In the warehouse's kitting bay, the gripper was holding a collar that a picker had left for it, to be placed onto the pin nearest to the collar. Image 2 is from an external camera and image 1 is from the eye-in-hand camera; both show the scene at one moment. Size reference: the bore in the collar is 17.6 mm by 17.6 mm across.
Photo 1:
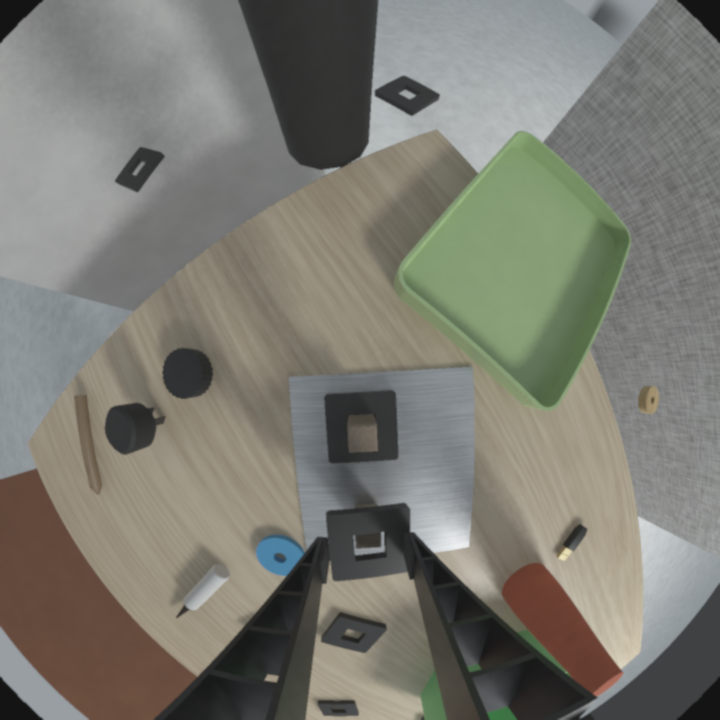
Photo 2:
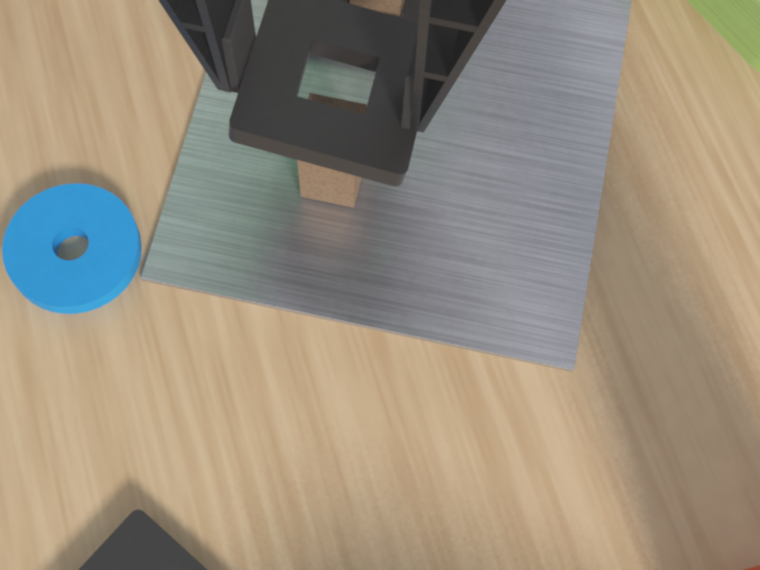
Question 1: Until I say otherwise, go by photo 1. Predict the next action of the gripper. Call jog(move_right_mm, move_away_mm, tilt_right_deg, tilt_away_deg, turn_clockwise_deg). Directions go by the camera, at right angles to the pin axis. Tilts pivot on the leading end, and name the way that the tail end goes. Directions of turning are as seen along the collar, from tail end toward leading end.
jog(-0.1, 4.1, -7, 3, 0)
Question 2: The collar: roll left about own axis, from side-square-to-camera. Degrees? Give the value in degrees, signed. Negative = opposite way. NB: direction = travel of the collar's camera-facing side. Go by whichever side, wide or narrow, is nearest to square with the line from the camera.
-13
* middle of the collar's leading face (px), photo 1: x=368, y=541
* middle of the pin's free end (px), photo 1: x=368, y=539
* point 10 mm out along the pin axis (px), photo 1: x=368, y=548
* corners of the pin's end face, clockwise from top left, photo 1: x=356, y=530, x=379, y=529, x=379, y=547, x=357, y=548
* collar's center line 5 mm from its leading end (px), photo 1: x=370, y=545
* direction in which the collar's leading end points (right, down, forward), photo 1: [-0.13, 0.08, 0.99]
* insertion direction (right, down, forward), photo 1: [-0.01, 0.02, 1.00]
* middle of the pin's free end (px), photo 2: x=331, y=121
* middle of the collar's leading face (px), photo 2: x=335, y=90
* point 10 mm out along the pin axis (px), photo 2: x=330, y=101
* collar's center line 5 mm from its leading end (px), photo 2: x=337, y=80
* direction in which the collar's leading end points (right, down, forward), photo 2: [-0.16, 0.37, 0.91]
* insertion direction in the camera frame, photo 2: [-0.03, 0.36, 0.93]
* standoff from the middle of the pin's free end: 8 mm
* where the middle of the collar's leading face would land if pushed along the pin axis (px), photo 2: x=335, y=107
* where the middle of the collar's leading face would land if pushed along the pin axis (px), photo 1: x=368, y=533
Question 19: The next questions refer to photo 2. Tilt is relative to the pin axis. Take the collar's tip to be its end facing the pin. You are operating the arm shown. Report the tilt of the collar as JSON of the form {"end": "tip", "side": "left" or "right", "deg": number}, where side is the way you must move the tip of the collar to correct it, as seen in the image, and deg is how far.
{"end": "tip", "side": "right", "deg": 8}
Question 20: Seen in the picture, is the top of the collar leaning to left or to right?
right
